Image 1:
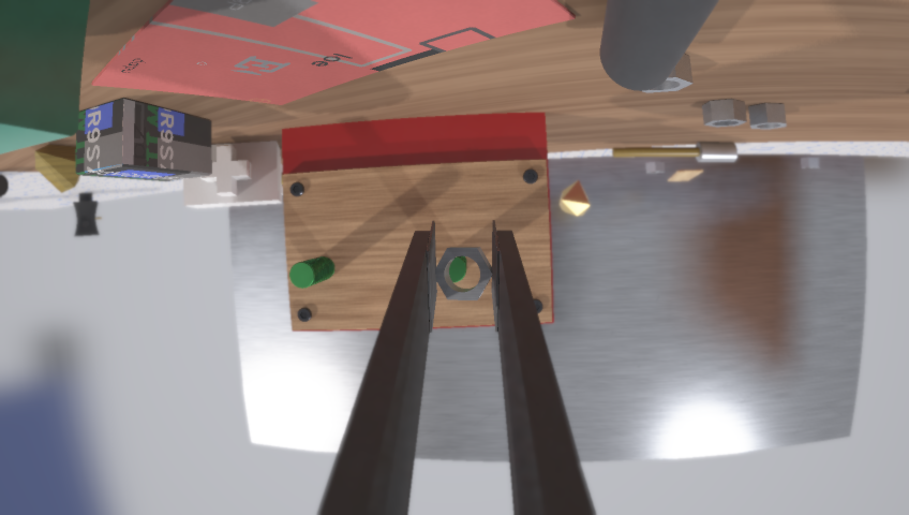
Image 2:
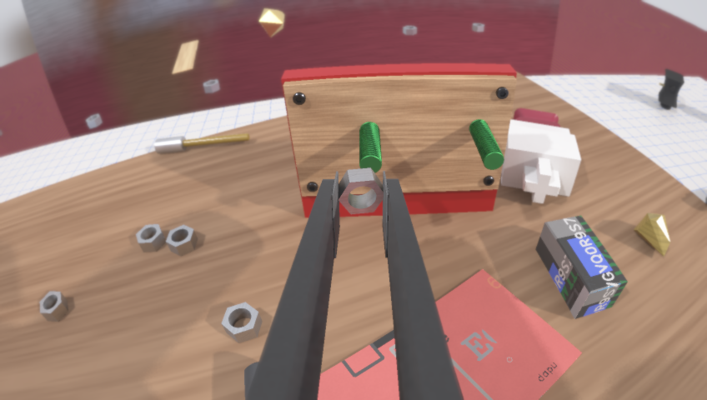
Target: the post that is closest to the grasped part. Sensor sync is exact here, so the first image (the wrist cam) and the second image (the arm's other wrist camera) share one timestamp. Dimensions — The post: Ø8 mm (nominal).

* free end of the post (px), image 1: [452, 269]
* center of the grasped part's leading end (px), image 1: [466, 271]
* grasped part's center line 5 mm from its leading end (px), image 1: [463, 273]
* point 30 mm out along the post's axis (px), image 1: [448, 281]
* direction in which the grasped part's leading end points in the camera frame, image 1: [0.17, -0.06, 0.98]
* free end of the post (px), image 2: [370, 165]
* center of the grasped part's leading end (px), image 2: [359, 184]
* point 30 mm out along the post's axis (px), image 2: [372, 225]
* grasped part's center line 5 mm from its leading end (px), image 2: [361, 194]
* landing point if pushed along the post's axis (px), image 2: [359, 166]
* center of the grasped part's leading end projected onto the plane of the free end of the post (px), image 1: [466, 268]
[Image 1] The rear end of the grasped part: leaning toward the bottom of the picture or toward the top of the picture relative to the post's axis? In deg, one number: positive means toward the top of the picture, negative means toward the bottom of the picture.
-0.2
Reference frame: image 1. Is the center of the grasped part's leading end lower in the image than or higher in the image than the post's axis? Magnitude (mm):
higher, 0.4 mm
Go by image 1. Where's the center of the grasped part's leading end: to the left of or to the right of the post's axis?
right
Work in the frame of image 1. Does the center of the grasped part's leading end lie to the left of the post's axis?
no
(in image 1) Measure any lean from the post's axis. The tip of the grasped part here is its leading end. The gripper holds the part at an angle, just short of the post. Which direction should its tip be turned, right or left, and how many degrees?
Left, 7.8 degrees
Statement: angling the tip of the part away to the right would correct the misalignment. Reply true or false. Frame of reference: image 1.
false
